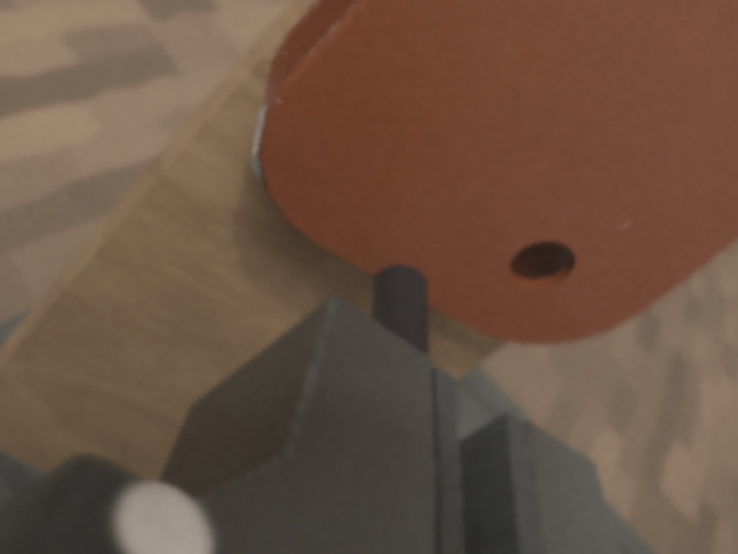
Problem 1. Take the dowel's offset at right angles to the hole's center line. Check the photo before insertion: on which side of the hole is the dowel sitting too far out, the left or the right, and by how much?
The left, 15.1 mm
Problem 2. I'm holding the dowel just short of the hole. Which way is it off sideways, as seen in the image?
Left.
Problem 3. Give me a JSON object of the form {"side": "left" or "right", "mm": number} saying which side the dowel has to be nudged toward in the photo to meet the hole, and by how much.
{"side": "right", "mm": 15.1}
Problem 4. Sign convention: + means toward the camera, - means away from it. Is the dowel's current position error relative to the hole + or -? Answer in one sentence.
The error is +.
